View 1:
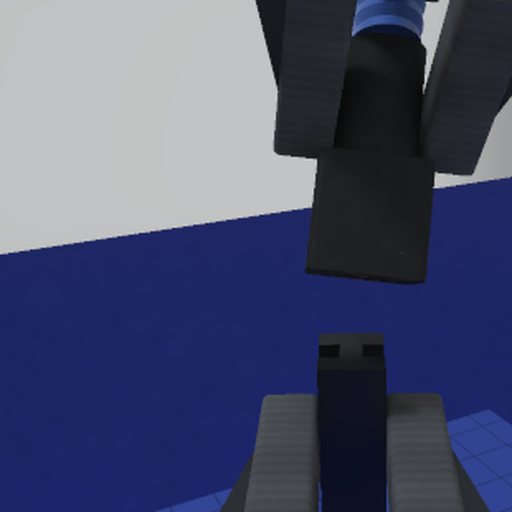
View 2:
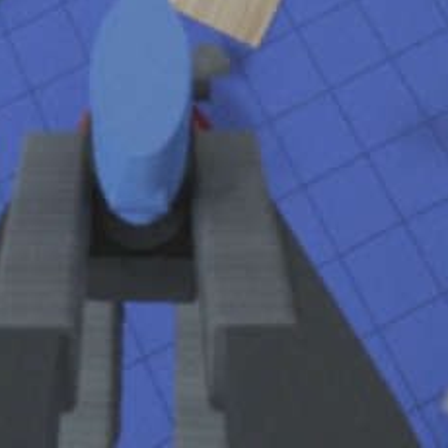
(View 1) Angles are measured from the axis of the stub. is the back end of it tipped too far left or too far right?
right

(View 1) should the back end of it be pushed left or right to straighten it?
left

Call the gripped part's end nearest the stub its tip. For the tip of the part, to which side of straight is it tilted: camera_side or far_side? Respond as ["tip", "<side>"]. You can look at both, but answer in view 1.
["tip", "camera_side"]

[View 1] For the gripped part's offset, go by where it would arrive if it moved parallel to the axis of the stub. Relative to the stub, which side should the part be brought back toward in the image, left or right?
Left

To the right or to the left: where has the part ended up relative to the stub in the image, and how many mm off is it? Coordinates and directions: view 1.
To the right, 2.1 mm

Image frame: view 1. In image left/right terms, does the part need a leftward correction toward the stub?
Yes

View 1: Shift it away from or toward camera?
Toward

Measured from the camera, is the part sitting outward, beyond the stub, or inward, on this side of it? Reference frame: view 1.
Outward
